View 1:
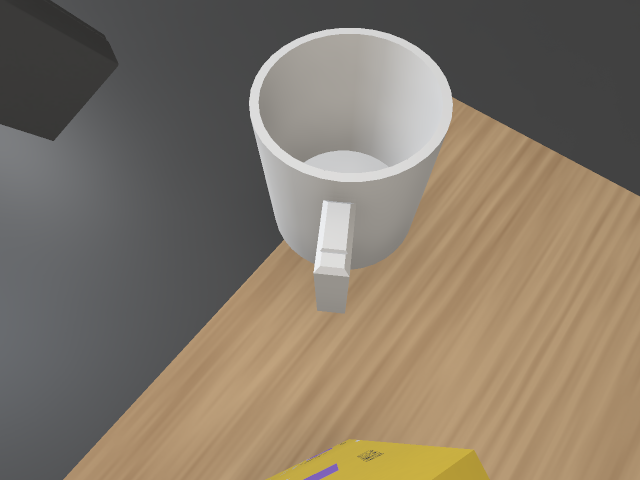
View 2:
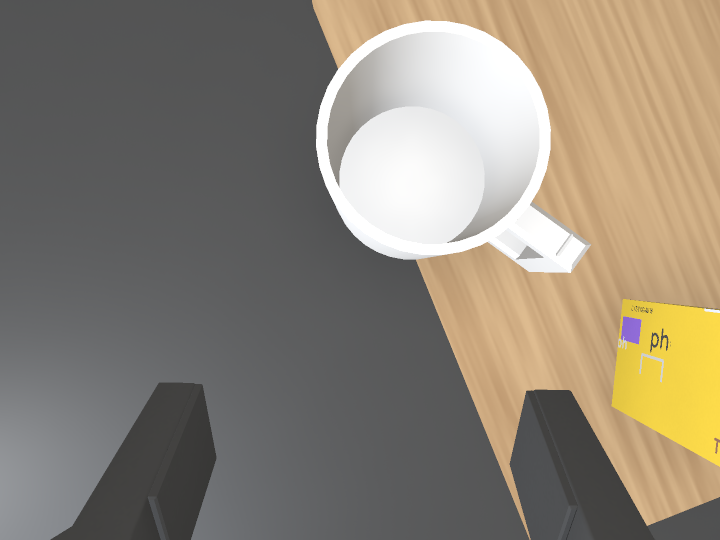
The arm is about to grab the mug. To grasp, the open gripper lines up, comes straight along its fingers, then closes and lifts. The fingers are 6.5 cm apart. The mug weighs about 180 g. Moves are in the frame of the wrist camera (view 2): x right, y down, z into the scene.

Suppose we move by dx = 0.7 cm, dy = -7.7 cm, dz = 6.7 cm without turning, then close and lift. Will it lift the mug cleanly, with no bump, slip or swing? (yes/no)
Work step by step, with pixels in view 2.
Open fingertips: [288, 139] and [479, 142]
Their height above the table: 6.6 cm
Way in: clear.
The fingers overlap it by 2.0 cm from their tips.
Width at the pads: 0.8 cm
Once gripped, the pads press on it about 15° from head-on.
Weight: about 180 g
Center of mass: [430, 175]
The pads can hold that.
Answer: yes
